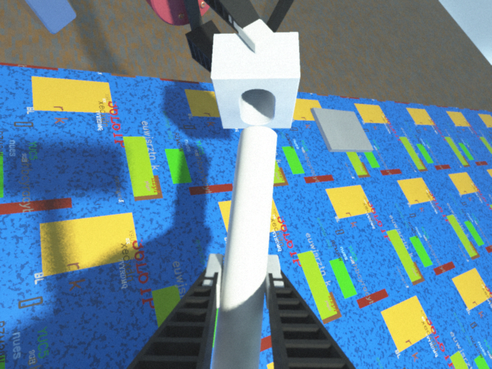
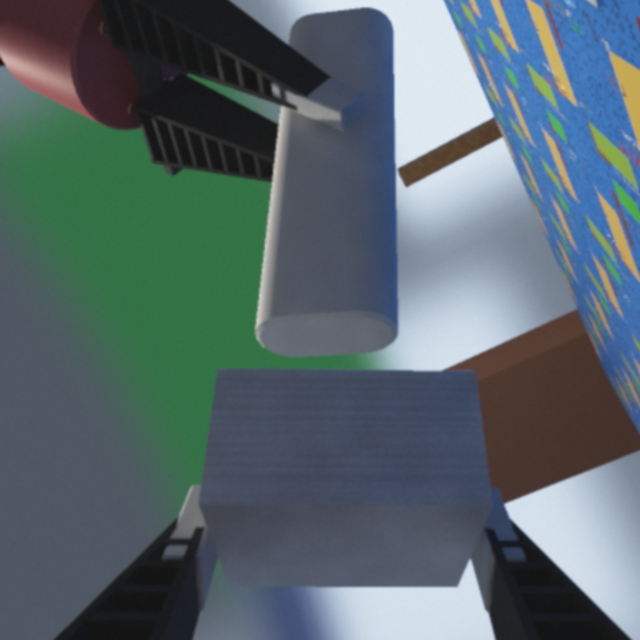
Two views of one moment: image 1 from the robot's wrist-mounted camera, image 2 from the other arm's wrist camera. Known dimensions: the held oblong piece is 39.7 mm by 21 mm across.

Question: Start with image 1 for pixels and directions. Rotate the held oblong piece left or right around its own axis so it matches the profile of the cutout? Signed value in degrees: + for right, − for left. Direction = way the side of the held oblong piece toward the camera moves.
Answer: -10
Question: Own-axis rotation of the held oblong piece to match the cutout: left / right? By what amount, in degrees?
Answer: 10 degrees left
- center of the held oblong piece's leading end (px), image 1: [256, 140]
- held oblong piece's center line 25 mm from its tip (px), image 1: [252, 179]
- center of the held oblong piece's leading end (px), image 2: [326, 338]
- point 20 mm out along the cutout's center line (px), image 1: [257, 135]
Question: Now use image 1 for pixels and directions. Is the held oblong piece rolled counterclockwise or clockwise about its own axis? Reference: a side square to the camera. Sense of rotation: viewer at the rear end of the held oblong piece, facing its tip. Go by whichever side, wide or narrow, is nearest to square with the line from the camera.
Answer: clockwise
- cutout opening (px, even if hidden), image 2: [355, 426]
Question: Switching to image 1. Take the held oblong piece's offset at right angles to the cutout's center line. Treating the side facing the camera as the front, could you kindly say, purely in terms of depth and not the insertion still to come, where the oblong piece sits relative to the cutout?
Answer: In front of it
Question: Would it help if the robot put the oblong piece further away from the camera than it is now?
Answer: Yes
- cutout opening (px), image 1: [257, 108]
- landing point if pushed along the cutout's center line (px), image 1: [256, 101]
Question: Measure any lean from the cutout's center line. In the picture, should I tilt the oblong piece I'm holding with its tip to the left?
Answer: Yes
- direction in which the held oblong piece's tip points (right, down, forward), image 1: [0.10, -0.95, 0.31]
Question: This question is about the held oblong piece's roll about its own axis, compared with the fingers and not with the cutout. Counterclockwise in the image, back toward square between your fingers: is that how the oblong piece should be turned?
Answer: Yes
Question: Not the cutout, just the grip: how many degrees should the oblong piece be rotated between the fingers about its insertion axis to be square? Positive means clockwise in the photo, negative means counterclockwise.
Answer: -6°
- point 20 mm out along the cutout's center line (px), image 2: [354, 361]
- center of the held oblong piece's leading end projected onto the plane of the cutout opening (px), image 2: [324, 425]
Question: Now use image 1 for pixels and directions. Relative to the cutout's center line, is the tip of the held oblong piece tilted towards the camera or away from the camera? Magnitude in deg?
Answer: 1 degree towards
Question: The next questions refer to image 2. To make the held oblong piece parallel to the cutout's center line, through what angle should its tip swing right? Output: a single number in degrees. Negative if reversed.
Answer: 1
